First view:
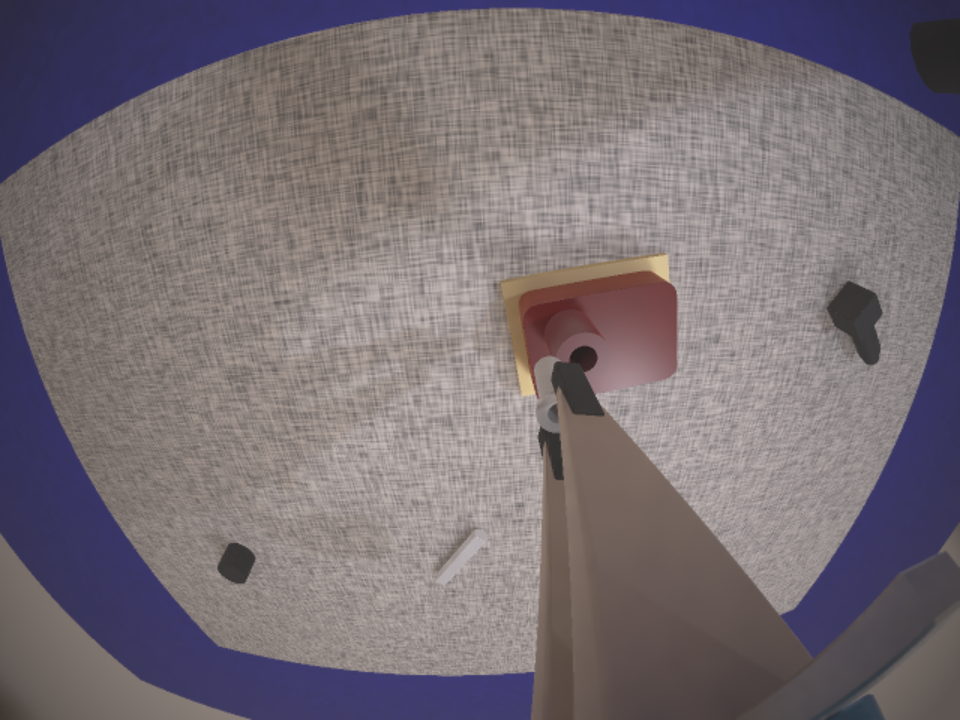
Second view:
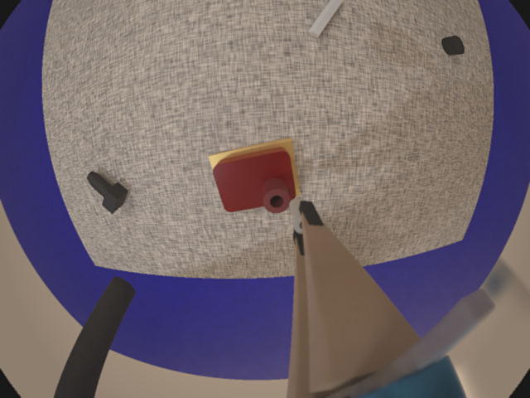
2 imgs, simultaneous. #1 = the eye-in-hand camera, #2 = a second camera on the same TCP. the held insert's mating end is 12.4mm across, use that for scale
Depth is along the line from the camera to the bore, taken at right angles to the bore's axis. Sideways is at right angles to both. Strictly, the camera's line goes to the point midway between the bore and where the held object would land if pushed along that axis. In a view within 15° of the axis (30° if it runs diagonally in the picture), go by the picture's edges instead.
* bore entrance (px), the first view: (583, 359)
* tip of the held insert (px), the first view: (548, 369)
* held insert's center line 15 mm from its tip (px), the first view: (553, 387)
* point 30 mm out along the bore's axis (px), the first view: (601, 393)
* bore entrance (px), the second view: (276, 201)
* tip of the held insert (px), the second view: (296, 204)
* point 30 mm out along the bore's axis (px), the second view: (279, 218)
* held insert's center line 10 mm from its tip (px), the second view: (298, 209)
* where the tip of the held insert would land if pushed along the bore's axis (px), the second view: (294, 200)
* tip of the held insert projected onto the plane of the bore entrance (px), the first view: (545, 361)

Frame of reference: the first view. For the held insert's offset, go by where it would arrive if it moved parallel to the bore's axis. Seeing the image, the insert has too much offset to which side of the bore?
The left

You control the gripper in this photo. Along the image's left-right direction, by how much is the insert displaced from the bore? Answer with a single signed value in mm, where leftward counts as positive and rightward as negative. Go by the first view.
+15.5 mm
